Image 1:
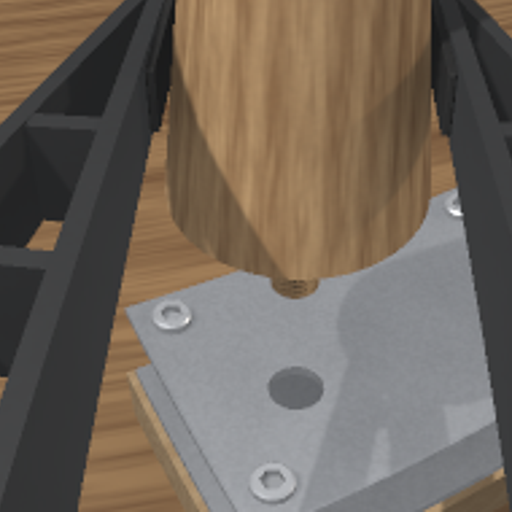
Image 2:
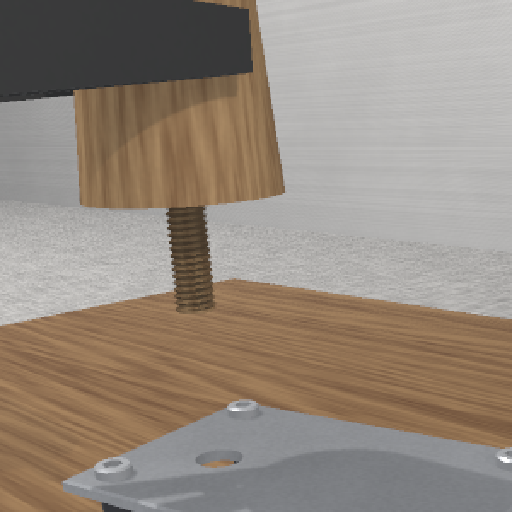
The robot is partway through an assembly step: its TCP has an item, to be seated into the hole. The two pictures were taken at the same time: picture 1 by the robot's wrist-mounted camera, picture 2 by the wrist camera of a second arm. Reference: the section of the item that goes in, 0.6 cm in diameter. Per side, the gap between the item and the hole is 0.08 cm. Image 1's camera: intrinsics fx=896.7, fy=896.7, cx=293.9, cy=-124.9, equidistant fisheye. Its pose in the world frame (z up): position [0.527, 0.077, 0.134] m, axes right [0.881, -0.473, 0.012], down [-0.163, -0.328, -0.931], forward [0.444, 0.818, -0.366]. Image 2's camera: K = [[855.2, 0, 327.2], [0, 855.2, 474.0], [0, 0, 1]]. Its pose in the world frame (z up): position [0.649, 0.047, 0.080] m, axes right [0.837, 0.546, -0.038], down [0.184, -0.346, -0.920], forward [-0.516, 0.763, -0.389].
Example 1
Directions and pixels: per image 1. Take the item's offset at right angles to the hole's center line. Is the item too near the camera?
Yes
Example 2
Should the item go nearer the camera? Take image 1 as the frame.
No
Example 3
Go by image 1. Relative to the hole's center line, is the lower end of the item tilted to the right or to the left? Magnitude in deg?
1° left
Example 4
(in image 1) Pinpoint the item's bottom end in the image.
(294, 281)
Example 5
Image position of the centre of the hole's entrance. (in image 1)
(296, 387)
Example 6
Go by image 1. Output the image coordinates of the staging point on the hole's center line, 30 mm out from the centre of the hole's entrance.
(299, 237)
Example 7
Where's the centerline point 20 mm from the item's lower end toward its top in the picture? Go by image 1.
(298, 155)
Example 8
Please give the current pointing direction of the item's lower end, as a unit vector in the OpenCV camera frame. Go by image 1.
[-0.02, 0.93, 0.38]
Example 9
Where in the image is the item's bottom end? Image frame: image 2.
(196, 309)
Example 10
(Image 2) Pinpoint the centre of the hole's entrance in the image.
(219, 458)
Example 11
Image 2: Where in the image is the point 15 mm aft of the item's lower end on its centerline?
(185, 204)
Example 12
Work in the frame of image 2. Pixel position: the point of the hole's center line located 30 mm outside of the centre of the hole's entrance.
(201, 266)
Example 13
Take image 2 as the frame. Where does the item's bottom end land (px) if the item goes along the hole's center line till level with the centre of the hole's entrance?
(210, 458)
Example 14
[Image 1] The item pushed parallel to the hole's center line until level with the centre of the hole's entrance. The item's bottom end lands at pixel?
(292, 395)
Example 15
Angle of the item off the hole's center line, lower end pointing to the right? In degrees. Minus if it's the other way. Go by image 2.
0
